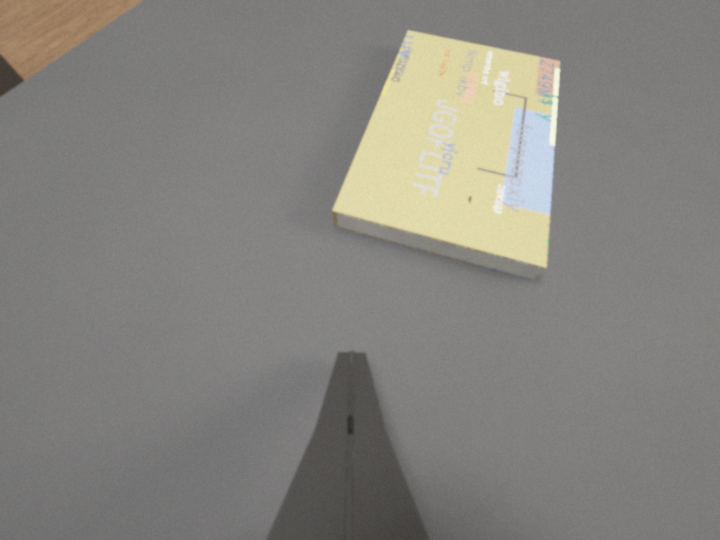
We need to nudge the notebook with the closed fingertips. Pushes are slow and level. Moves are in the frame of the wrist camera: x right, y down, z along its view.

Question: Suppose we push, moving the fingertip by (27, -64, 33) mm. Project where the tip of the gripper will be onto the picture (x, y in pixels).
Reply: (411, 205)

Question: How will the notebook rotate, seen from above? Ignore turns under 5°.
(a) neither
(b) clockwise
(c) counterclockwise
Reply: a
